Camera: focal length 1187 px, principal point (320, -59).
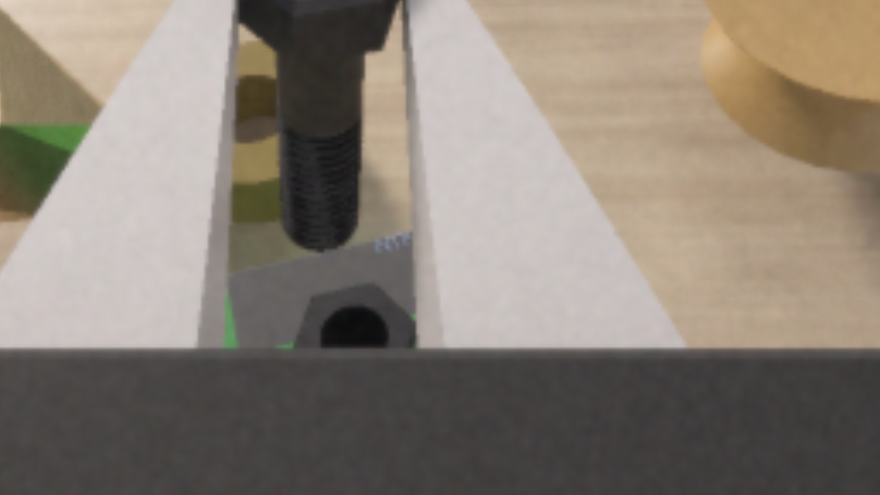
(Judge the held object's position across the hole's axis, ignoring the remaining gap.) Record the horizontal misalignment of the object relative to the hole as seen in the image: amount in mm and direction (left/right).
2.1 mm left
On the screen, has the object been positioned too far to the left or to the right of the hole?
It has been positioned too far to the left.
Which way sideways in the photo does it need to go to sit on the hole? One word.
right
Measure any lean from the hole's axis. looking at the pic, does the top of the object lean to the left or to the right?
right
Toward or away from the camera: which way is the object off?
Toward the camera
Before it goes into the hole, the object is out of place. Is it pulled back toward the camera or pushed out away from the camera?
Pulled back
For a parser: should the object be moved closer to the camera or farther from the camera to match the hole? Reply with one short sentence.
It should be moved farther from the camera.
